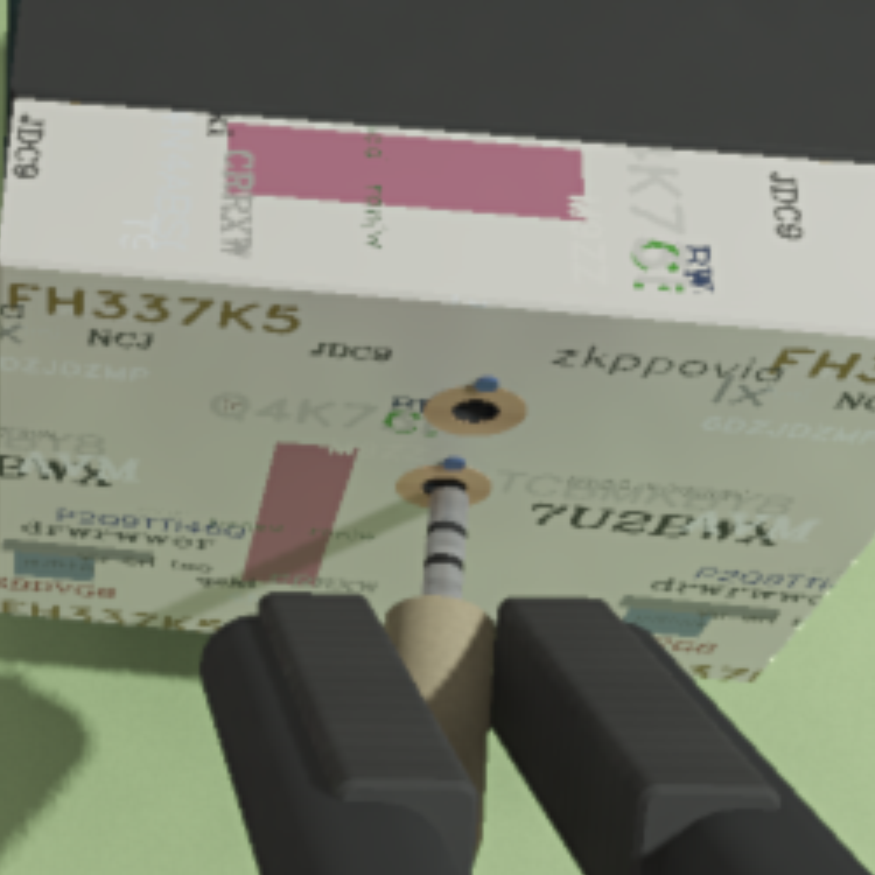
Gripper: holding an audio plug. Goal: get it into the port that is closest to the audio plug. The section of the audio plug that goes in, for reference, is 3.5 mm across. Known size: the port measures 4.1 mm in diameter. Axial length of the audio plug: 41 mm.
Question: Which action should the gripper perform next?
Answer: Swing the audio plug's tail end 5 degrees right and 7 degrees away from the camera, pivoting on its tip. Move the audio plug 0.5 mm left and 0.7 mm toward the camera. Then guide it straight in.

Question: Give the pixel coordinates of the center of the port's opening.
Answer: [443, 487]

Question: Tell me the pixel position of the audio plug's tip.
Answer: [449, 493]

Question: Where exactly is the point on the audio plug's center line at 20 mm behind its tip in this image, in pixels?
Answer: [434, 684]

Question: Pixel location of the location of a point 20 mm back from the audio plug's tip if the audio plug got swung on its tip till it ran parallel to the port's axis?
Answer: [454, 697]

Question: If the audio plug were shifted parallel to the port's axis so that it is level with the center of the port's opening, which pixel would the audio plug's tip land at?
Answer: [449, 490]
